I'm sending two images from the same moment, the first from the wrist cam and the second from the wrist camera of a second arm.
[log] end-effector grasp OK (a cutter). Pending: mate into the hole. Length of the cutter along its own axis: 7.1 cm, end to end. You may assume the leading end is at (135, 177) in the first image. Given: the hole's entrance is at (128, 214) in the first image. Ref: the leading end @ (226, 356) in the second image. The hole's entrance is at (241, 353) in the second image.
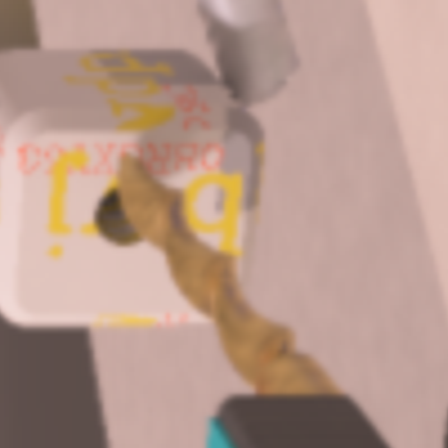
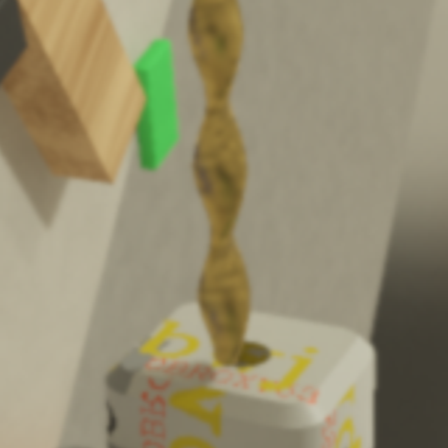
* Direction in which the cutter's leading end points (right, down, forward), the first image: [-0.08, -0.42, 0.90]
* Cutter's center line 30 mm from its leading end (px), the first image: (248, 328)
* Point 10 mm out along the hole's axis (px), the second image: (241, 262)
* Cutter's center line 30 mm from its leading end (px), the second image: (216, 58)

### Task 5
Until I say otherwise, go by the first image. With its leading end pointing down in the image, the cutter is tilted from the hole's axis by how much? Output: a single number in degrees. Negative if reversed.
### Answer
-2.8

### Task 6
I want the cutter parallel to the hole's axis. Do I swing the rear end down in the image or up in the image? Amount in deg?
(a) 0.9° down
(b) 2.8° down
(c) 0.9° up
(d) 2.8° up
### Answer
d

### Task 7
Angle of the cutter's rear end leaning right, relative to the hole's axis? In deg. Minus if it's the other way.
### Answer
2.7

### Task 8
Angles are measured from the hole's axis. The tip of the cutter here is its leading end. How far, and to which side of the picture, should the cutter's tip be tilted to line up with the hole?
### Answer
2.7° to the right

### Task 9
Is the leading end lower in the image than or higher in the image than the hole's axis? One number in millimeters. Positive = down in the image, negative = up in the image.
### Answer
-4.2

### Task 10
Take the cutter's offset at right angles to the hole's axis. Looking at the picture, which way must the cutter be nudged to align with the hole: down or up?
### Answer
Down
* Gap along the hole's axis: 1.7 mm
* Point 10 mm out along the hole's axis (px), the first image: (156, 256)
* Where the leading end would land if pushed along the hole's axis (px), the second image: (226, 371)
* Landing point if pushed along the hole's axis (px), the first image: (131, 170)

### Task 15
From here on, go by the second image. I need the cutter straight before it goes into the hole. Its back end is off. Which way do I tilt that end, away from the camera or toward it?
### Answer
Toward the camera.

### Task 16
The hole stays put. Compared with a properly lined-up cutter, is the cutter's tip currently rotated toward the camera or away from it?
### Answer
The tip is rotated 3.6° toward the camera.
